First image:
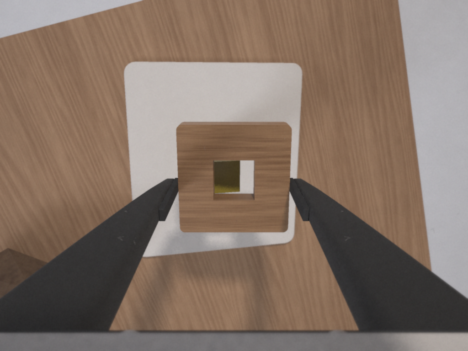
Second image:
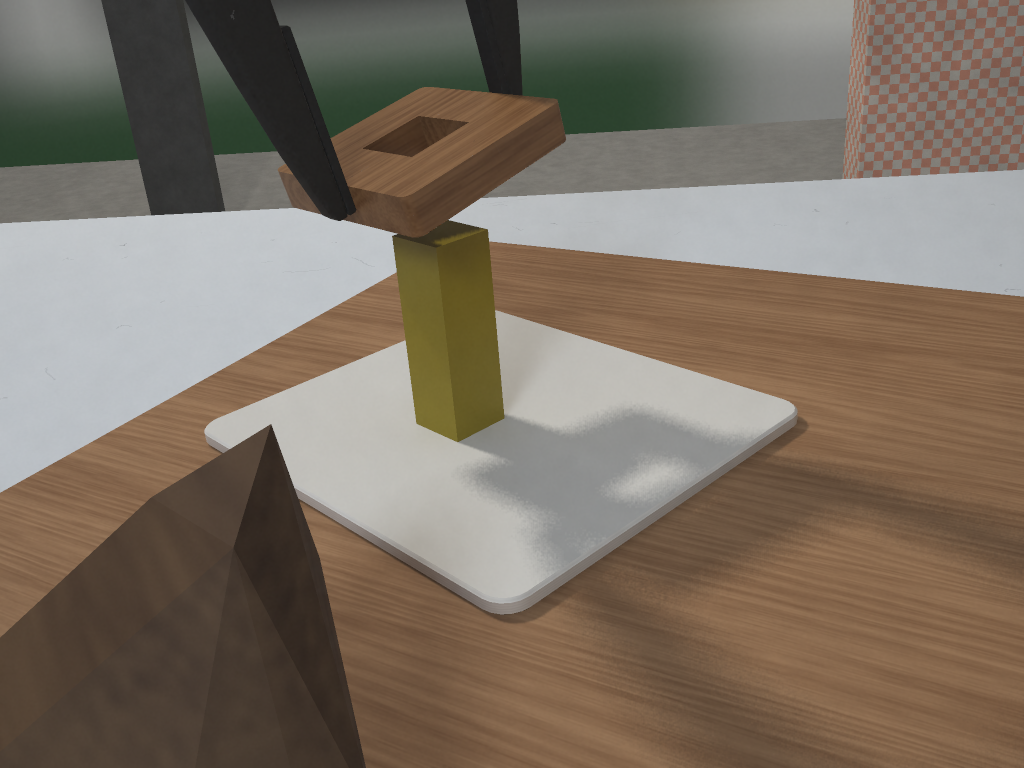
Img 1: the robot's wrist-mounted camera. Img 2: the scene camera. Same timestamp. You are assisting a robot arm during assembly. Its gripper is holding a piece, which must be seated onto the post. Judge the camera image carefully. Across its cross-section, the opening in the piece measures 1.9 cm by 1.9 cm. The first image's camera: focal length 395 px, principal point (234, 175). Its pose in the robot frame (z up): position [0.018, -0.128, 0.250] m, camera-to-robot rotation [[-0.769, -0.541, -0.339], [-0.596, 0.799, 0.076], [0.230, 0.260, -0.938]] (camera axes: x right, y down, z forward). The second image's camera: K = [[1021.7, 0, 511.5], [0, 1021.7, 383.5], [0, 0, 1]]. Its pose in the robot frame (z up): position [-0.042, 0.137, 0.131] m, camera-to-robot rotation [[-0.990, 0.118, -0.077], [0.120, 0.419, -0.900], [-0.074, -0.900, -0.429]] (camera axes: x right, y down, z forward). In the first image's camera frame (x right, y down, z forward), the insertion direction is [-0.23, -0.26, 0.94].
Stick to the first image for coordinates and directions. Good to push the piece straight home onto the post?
Not yet. Swing the piece's rear end 13° to the right, pivoting on its leading end. Move the piece 2 mm to the left and 5 mm toward the bottom of the picture. Then guide it straight on.
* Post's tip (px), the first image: (224, 177)
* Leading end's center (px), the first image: (234, 174)
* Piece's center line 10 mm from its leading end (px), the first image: (234, 180)
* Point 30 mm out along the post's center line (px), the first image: (238, 195)
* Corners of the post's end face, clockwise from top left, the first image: (207, 162), (240, 160), (239, 191), (208, 193)
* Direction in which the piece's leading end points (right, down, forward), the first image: [0.00, -0.26, 0.96]
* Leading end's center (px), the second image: (427, 173)
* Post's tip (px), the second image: (439, 232)
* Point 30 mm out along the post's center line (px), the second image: (426, 109)
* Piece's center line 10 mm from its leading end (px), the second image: (415, 135)
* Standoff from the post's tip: 14 mm
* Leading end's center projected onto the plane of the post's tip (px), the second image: (433, 227)
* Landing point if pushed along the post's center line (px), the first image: (227, 167)
